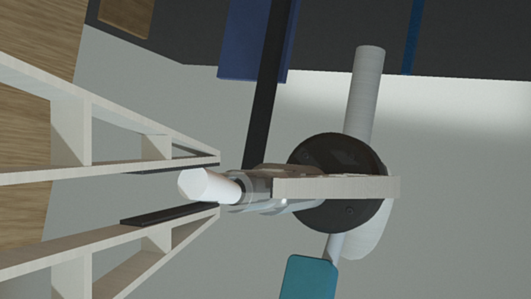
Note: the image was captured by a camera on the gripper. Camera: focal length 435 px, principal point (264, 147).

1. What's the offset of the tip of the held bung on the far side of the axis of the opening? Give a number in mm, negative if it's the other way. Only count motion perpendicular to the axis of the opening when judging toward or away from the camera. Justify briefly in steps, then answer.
Tip at (231, 192), opening at (233, 191)
Gap along the axis ≈ 8.7 mm
Pushed straight in, it lands at (241, 192)
Its miss has a component of 8.5 px to the near side
Scale that way ≈ 2.1 px/mm
Offset = 8.5 / 2.1 = 4.0 mm
Final answer: -4.0
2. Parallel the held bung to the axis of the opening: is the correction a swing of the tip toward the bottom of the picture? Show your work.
Tip at (231, 192)
20 mm back along its center line: (206, 186)
If it were straight, that would be at (204, 194)
The difference has a component of 8.6 px toward the top of the picture
At about 2.8 px/mm, that's 8.6 / 2.8 = 3.1 mm
Its back end leans asin(3.1 / 20) = 9° that way, so its tip points toward the bottom of the picture
Final answer: No
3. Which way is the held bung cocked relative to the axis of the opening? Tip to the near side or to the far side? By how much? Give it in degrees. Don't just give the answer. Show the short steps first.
If it were straight, the held bung would be seen about 29° from end-on
It's seen about 27° from end-on
Its back end leans 29 - 27 = 2° to the near side, so its tip points to the far side
Final answer: 2° to the far side
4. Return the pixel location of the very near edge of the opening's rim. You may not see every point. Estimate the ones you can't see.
(245, 190)
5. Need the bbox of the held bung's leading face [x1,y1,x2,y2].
[221, 182, 241, 203]
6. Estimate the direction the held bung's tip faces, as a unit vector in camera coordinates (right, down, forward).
[0.38, 0.22, 0.90]
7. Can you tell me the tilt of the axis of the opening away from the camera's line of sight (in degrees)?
29
